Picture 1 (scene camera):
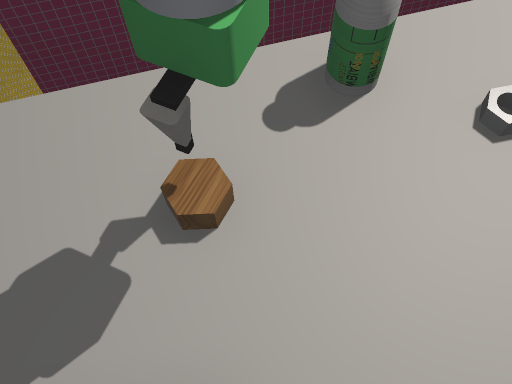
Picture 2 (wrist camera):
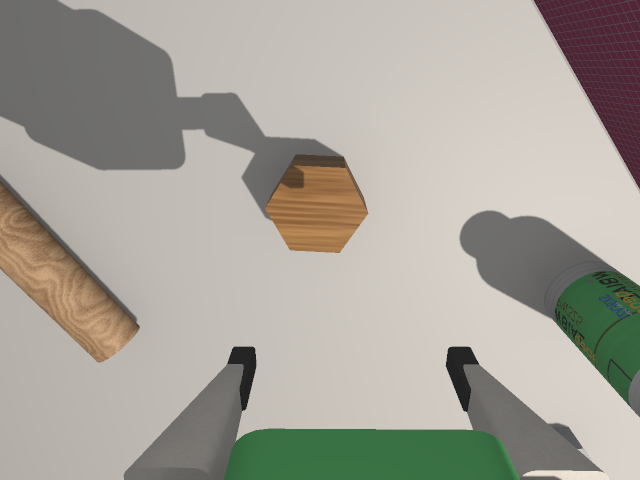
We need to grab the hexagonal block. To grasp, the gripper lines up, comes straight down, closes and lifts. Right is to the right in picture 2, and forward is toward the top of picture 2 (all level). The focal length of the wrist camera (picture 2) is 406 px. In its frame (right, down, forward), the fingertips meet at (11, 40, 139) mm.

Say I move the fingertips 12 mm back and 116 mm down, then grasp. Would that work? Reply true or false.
false

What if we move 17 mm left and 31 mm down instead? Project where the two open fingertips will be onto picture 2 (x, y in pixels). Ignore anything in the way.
(227, 307) and (384, 307)

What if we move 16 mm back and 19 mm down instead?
(266, 356) and (429, 357)
